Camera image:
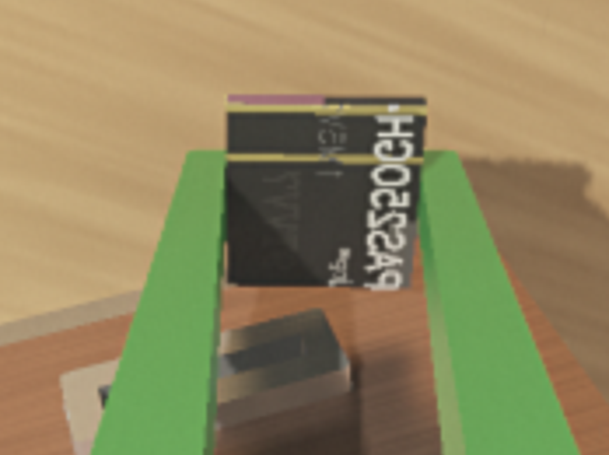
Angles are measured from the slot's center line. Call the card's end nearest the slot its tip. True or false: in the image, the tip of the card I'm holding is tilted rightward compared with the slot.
False
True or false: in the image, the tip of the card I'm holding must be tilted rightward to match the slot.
True
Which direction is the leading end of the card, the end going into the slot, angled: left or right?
left
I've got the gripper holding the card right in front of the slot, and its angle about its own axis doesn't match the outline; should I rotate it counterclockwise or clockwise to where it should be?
Rotate it 17° counterclockwise.
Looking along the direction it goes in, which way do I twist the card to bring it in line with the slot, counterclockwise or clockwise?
Twist it 17° counterclockwise.
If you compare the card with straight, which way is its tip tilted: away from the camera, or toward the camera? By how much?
Away from the camera, 13 degrees
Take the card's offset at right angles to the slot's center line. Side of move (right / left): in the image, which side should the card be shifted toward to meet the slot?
Left
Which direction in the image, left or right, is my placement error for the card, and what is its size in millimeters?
Right, 15.6 mm
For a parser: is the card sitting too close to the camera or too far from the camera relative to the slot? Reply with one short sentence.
It is too far from the camera.
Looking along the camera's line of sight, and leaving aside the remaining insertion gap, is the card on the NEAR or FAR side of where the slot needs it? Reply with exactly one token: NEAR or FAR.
FAR
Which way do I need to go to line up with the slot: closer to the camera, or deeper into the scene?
Closer to the camera.
